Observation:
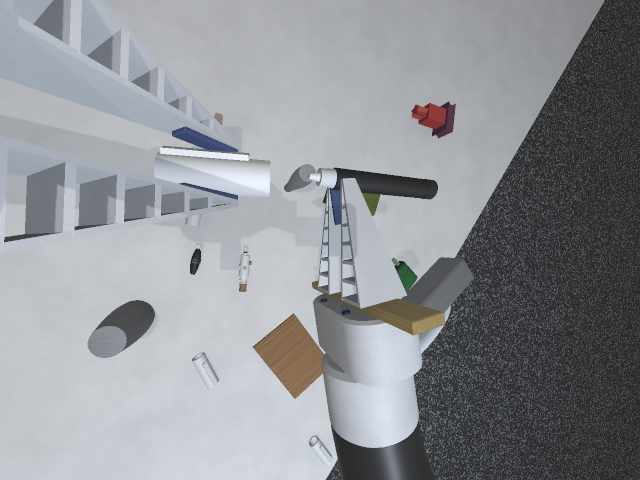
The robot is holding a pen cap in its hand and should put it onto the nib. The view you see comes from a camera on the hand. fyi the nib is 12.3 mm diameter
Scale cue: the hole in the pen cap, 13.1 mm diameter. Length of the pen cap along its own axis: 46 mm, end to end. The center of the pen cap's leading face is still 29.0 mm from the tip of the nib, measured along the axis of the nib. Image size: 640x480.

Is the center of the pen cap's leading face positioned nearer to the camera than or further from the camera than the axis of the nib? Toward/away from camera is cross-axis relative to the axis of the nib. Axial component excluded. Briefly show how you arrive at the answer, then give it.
Leading end at (269, 179), nib at (308, 176)
Gap along the axis ≈ 29.0 mm
Pushed straight on, it lands at (326, 185)
Its miss has a component of 17.8 px nearer to the camera
Scale that way ≈ 0.59 px/mm
Offset = 17.8 / 0.59 = 30.2 mm
Answer: nearer
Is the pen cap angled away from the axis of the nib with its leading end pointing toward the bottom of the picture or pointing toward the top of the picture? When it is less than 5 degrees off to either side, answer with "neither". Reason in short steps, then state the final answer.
Leading end at (269, 179)
30 mm back along its center line: (201, 174)
If it were straight, that would be at (200, 172)
The difference has a component of 2.6 px toward the bottom of the picture
At about 2.32 px/mm, that's 2.6 / 2.32 = 1.1 mm
Its back end leans asin(1.1 / 30) = 2° that way, so its leading end points toward the top of the picture
Answer: neither
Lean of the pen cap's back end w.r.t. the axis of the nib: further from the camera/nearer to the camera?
further
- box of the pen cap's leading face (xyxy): [269, 160, 270, 197]
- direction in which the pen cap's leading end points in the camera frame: [0.97, 0.01, 0.23]
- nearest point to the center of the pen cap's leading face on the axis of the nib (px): (261, 170)
